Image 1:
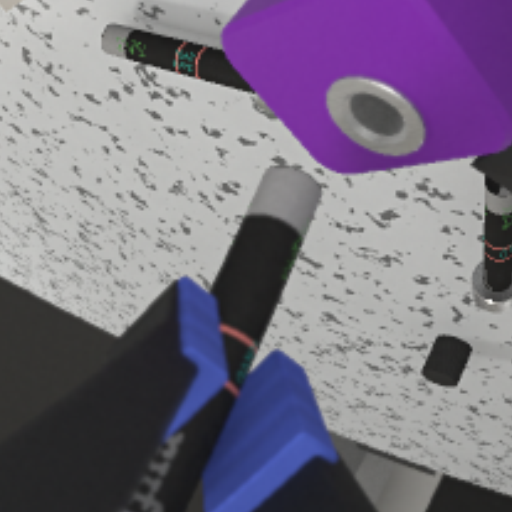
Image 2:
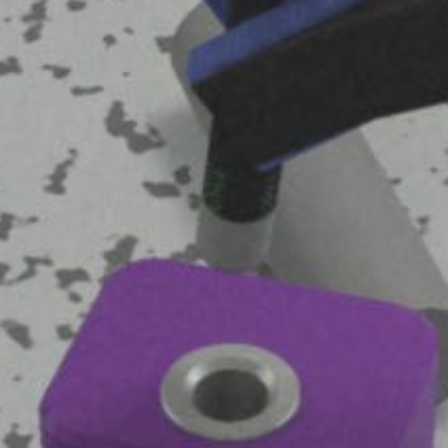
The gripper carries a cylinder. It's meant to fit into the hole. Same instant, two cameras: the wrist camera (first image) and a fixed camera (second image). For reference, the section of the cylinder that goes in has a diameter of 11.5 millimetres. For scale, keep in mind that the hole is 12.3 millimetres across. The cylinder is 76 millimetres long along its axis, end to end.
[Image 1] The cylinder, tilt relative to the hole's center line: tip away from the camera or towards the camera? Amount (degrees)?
away, 5 degrees
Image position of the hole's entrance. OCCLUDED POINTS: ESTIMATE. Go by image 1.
(373, 119)
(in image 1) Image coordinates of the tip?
(292, 185)
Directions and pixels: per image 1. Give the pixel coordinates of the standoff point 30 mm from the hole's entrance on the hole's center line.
(302, 233)
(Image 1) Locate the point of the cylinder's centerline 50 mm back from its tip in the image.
(183, 428)
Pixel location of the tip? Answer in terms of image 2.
(231, 244)
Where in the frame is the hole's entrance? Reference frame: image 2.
(230, 389)
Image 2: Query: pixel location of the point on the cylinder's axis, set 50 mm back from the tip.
(268, 5)
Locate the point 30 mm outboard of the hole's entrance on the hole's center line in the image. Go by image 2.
(227, 240)
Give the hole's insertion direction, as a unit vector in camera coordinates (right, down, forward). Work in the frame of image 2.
[0.04, 0.83, 0.55]
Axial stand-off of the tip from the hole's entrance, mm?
23.6 mm
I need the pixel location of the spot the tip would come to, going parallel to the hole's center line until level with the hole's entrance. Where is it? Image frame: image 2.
(233, 360)
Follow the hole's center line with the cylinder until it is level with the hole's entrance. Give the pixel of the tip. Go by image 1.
(350, 97)
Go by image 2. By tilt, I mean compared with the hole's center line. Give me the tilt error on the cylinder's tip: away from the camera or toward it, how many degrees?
Away from the camera, 8°
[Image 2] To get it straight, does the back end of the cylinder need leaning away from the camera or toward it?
Away from the camera
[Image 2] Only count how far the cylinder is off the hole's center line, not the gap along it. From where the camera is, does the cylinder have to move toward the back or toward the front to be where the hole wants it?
front
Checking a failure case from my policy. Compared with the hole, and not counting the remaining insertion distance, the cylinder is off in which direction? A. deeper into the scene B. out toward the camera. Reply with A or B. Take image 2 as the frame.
A
